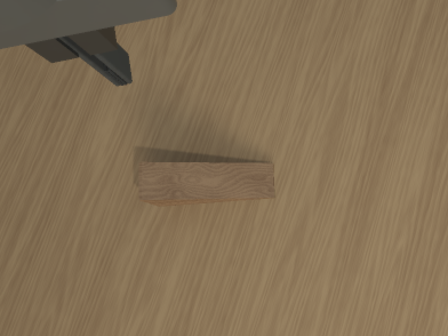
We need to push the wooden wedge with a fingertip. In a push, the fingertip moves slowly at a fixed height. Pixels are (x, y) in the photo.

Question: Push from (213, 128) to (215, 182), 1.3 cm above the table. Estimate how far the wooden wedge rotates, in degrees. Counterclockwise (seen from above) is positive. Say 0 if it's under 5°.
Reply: -31

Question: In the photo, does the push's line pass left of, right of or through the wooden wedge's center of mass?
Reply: Right of it

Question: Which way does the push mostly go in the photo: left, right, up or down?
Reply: down
